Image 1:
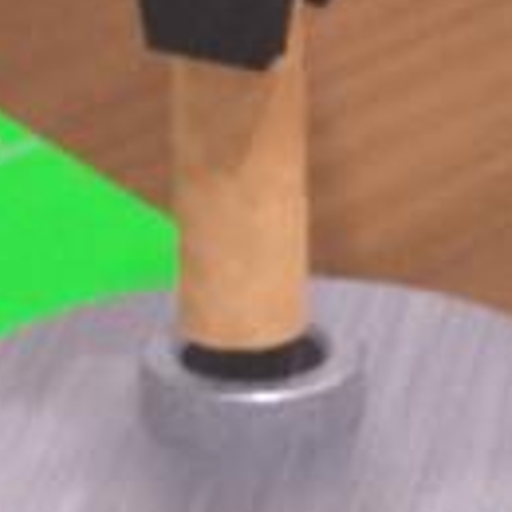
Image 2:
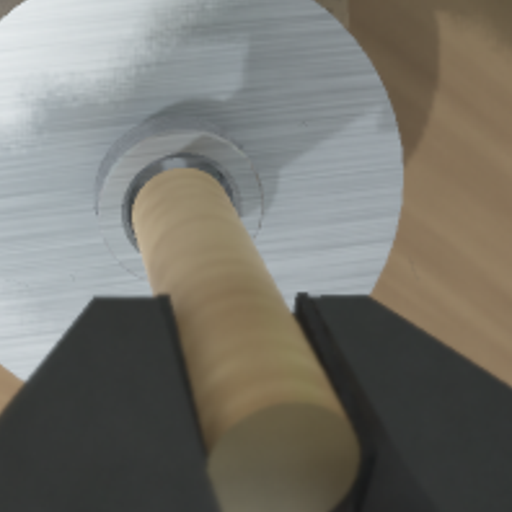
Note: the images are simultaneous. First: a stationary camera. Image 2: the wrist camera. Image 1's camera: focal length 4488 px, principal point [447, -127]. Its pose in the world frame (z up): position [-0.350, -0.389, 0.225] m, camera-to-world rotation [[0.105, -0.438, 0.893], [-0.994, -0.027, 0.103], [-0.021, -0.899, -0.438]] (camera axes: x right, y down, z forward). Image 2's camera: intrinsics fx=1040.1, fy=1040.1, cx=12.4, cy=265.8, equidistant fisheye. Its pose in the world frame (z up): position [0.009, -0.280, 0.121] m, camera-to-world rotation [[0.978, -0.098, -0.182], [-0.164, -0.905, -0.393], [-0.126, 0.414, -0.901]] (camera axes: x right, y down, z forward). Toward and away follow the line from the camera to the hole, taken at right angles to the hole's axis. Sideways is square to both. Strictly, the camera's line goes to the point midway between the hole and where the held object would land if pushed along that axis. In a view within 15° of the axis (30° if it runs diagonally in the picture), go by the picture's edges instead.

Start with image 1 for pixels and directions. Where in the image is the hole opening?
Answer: [252, 348]

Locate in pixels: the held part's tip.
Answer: [243, 322]

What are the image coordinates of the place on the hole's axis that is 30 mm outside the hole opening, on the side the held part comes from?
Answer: [246, 50]

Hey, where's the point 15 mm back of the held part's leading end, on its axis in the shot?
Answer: [240, 174]

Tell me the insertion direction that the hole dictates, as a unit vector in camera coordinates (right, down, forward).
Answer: [0.00, 0.95, 0.32]

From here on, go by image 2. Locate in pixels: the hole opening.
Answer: [182, 211]

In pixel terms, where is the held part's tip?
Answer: [181, 214]

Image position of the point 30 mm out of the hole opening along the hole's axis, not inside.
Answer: [227, 319]

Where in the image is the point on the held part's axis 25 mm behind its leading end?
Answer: [218, 304]

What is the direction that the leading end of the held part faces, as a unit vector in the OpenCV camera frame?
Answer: [0.00, -0.40, 0.92]

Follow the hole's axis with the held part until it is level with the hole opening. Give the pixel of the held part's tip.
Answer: [177, 206]

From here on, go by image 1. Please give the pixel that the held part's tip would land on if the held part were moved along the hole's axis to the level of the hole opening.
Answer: [244, 350]

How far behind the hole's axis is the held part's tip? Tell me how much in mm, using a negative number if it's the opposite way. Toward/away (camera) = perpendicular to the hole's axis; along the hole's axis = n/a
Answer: 0

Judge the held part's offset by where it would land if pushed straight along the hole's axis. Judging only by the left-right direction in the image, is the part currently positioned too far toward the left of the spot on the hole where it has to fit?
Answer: Yes

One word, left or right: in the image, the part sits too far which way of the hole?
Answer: left
